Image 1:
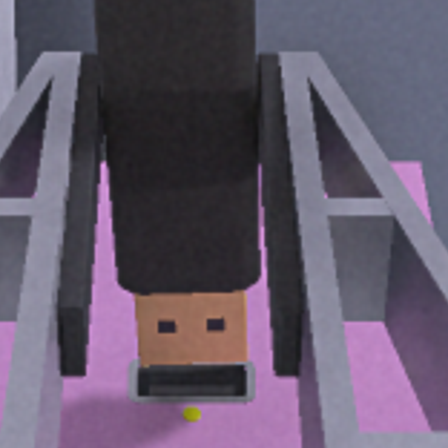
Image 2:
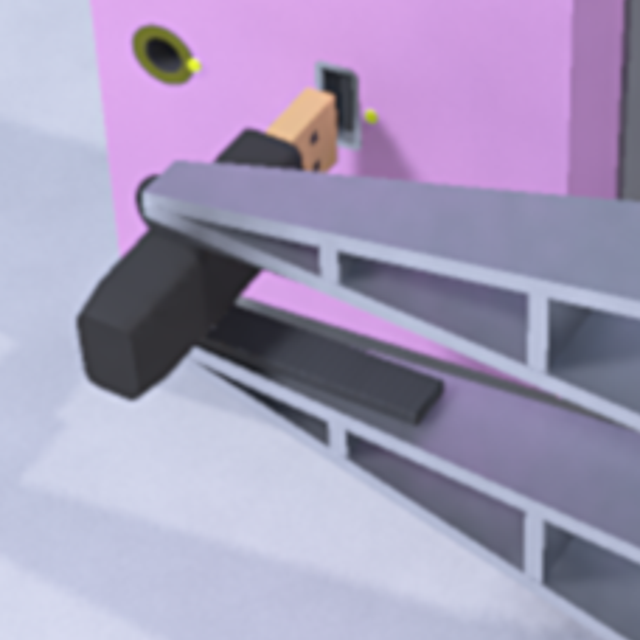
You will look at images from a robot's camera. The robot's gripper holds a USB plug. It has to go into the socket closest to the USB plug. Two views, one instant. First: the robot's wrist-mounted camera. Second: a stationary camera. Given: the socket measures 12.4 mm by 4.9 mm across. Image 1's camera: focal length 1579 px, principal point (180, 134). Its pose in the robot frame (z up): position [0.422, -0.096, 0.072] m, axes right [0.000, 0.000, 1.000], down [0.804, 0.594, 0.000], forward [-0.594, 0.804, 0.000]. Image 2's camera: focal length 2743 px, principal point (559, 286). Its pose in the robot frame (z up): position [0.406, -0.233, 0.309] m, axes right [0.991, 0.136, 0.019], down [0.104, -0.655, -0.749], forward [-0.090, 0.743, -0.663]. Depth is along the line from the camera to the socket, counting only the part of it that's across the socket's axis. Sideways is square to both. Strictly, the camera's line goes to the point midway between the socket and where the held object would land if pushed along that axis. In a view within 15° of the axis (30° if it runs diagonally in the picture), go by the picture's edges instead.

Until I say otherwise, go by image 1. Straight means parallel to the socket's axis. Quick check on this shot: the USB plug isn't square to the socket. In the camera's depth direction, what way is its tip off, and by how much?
Toward the camera, 5°

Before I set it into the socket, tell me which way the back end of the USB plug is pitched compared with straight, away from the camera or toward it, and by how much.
Away from the camera by 5°

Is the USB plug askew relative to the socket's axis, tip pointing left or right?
right

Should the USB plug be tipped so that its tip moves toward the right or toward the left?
Its tip should move toward the left.

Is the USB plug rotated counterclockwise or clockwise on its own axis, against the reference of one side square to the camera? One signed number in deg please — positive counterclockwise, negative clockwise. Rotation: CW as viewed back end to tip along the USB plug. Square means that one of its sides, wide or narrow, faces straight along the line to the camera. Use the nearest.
-2
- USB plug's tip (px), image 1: (193, 351)
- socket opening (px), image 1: (191, 380)
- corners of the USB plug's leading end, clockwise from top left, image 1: (140, 340), (246, 336), (248, 363), (139, 367)
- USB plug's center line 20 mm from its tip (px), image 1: (185, 205)
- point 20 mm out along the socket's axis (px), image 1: (192, 247)
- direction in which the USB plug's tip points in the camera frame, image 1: [0.05, 0.84, 0.55]
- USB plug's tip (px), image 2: (323, 123)
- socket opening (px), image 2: (338, 106)
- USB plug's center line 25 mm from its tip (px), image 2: (223, 231)
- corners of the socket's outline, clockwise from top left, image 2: (320, 65), (352, 74), (355, 145), (324, 136)
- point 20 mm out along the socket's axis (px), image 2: (270, 188)
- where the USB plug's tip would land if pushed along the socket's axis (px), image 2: (338, 105)
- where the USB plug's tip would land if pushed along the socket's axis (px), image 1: (193, 380)

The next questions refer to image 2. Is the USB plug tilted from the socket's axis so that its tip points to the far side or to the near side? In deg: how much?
5° to the near side

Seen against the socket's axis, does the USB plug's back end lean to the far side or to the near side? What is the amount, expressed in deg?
5° to the far side
